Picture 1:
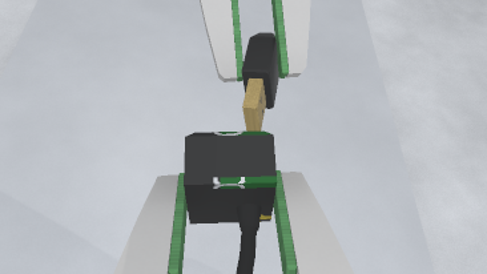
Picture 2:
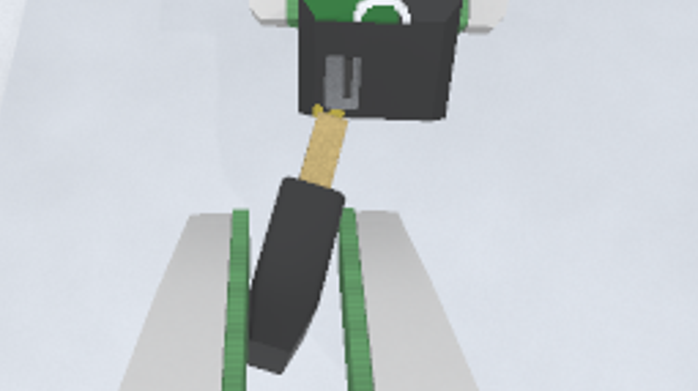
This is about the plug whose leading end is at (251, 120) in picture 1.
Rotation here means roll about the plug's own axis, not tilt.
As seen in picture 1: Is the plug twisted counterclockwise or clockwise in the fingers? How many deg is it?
6.8 deg counterclockwise
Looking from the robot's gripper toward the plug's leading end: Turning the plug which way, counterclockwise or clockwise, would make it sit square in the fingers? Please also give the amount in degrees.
6.8 deg counterclockwise
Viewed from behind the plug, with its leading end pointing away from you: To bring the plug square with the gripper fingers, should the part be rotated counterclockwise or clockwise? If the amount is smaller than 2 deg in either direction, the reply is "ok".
Counterclockwise
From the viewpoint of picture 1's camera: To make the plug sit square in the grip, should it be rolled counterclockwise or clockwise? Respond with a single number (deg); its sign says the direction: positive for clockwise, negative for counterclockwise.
+6.8
